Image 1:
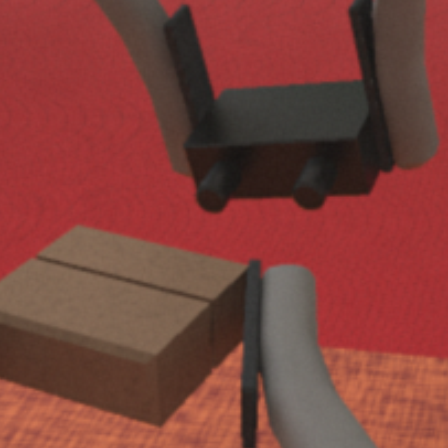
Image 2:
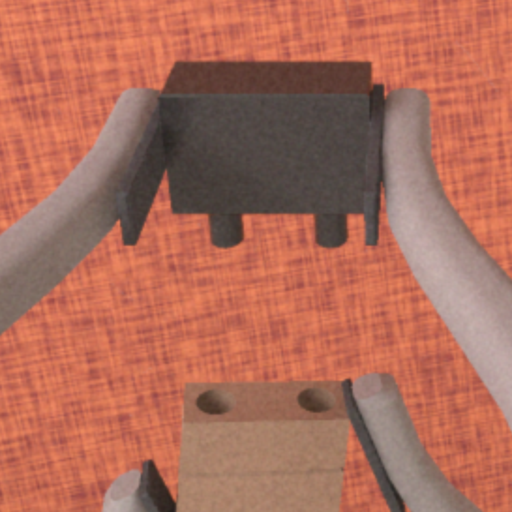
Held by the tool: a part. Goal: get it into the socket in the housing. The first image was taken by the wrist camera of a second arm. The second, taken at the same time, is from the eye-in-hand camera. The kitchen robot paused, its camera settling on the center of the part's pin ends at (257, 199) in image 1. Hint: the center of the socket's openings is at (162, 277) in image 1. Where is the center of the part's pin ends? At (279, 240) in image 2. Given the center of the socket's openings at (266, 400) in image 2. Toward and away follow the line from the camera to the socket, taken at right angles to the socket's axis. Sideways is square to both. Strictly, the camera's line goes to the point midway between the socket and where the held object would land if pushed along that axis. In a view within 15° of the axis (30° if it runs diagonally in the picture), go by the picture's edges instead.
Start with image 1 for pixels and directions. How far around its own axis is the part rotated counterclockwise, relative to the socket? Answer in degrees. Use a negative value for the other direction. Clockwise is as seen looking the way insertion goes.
-10

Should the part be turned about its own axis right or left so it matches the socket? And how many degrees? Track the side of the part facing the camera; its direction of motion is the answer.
Right, 10°

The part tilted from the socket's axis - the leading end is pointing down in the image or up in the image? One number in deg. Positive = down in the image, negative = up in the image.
11

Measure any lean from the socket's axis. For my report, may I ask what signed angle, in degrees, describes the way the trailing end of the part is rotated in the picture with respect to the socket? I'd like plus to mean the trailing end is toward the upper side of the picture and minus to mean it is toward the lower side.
+11°

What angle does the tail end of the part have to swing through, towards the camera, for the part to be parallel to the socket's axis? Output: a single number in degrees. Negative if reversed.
0

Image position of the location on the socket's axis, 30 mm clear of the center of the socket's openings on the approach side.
(257, 195)

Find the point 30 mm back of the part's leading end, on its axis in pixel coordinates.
(308, 113)

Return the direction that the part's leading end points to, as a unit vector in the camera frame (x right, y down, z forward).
[-0.29, 0.52, -0.80]

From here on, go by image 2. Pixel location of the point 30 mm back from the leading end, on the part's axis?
(269, 83)

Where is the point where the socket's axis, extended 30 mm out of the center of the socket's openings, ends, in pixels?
(281, 248)

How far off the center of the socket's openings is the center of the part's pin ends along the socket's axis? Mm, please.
31 mm

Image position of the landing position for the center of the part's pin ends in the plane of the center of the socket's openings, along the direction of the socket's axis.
(264, 396)

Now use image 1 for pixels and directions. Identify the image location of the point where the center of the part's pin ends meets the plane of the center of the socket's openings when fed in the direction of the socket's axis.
(160, 284)
